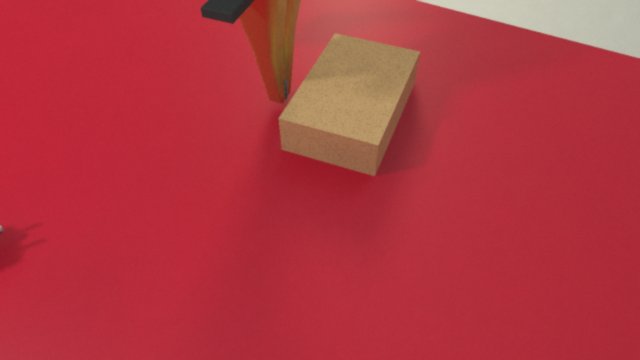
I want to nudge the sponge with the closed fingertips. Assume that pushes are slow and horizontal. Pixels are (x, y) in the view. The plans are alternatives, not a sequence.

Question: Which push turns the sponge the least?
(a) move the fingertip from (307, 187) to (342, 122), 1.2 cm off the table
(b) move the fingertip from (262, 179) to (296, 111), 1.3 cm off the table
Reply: (a)
